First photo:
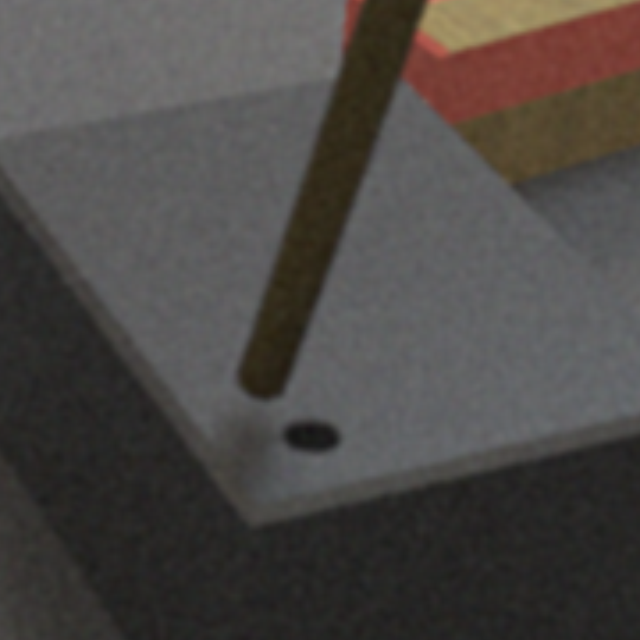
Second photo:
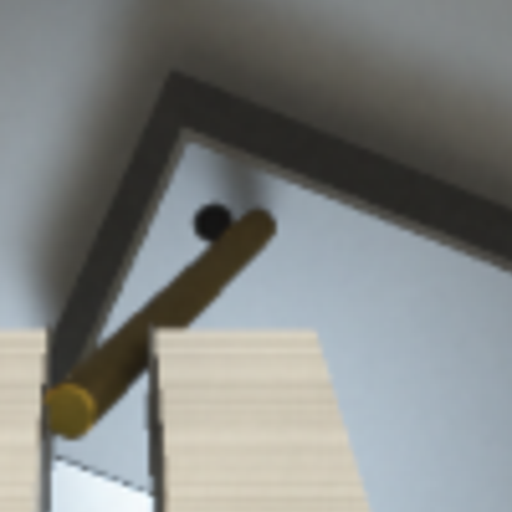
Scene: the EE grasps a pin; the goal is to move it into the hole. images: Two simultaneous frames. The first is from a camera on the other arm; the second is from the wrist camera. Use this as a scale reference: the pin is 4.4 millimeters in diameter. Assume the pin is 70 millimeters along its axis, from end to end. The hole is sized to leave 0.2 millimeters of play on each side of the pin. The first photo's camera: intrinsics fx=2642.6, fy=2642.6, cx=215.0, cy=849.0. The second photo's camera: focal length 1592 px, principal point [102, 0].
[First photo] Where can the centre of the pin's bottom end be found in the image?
[261, 381]
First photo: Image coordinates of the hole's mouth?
[311, 435]
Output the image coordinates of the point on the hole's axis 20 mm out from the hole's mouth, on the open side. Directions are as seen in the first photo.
[332, 219]
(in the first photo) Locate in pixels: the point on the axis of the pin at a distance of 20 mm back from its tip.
[318, 217]
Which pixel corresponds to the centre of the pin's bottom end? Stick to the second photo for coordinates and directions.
[259, 225]
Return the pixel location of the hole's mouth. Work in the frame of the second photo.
[213, 223]
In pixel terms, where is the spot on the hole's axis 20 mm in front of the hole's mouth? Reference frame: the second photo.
[228, 285]
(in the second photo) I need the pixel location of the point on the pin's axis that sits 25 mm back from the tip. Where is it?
[208, 275]
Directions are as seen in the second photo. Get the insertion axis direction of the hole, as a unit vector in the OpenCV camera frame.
[-0.01, -0.20, 0.98]
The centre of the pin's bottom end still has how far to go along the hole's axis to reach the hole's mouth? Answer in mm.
3 mm
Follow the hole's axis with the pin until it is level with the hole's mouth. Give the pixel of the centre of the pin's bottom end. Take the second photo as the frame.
[256, 217]
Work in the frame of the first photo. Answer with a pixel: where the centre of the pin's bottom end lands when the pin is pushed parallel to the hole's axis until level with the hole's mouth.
[258, 413]
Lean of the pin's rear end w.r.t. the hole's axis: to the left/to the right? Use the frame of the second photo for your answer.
Left
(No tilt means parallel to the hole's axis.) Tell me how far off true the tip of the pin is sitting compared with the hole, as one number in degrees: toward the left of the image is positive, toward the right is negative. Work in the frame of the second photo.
-15.6°
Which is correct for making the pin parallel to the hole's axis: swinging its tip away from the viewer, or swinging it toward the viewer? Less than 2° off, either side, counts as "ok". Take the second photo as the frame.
Toward
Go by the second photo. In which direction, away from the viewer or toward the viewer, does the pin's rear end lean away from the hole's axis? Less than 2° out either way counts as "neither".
Toward
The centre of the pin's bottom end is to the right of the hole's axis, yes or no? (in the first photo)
No
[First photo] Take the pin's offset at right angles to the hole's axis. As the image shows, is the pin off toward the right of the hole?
No
